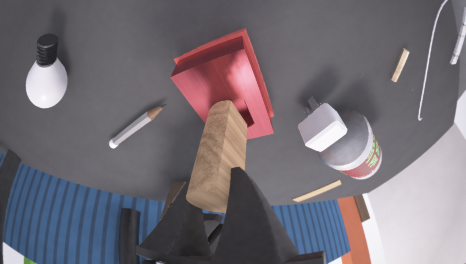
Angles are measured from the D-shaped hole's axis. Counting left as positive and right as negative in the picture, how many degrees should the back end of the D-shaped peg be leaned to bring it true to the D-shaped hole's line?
-5°

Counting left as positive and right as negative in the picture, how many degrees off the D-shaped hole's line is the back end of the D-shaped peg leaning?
5°

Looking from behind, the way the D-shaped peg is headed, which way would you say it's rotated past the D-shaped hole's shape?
Counterclockwise.

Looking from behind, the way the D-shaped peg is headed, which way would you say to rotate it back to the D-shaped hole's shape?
Clockwise.

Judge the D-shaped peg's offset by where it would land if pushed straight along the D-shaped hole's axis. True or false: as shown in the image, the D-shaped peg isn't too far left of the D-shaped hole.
False

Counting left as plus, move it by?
-5.1 mm

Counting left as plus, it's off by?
5.1 mm

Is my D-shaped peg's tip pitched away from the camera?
Yes.

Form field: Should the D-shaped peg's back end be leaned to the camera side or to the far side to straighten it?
The back end should be leaned 6° to the far side.

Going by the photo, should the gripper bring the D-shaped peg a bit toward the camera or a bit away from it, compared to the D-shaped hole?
A bit away from the camera, 2.0 mm.

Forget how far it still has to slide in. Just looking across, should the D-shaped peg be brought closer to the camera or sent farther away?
farther away

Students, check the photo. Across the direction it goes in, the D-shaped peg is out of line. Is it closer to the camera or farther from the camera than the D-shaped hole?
Closer
